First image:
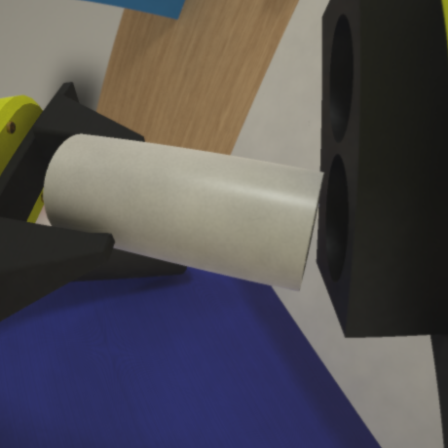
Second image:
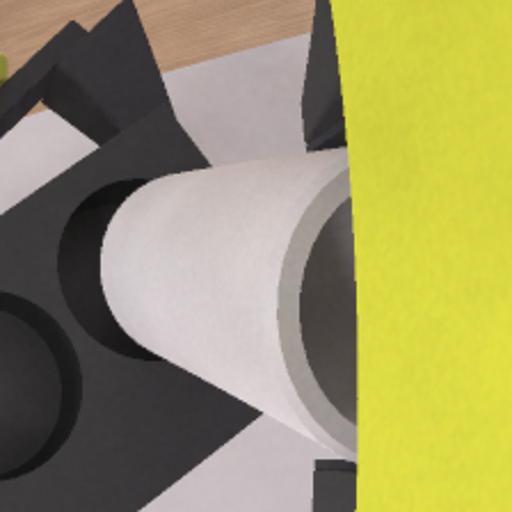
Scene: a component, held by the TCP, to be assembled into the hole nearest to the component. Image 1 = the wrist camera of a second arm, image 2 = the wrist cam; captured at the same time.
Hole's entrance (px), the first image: (335, 218)
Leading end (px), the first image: (312, 232)
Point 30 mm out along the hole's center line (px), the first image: (236, 216)
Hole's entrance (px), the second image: (148, 268)
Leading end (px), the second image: (191, 267)
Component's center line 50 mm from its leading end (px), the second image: (287, 283)
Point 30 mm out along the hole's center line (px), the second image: (194, 238)
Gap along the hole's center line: 6.3 mm
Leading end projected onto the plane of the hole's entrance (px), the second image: (182, 272)
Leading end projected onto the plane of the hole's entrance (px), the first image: (331, 232)
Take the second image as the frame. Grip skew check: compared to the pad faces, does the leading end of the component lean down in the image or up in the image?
Up
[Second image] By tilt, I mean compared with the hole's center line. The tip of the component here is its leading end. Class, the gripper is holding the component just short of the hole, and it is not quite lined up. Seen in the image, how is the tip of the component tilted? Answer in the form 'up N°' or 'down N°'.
up 13°
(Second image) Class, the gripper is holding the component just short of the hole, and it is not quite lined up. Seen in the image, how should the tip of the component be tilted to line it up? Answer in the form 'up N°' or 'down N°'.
down 13°
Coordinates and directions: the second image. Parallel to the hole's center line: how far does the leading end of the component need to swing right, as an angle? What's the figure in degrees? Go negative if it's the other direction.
-1
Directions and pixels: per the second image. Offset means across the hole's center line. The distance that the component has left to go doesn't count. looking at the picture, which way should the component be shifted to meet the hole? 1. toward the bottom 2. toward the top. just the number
2
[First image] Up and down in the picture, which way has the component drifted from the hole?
Down
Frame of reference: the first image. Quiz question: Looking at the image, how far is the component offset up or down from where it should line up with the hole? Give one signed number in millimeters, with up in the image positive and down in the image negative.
-4.5 mm
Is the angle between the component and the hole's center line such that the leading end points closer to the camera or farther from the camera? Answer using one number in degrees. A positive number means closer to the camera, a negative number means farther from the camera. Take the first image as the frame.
8
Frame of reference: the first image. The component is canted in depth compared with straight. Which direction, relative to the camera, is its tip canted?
Toward the camera
